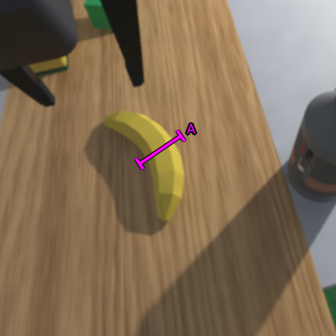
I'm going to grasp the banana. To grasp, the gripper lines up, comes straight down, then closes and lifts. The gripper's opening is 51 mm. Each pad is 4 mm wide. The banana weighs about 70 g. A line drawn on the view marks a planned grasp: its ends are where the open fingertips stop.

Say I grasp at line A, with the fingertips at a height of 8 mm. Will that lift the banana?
Yes
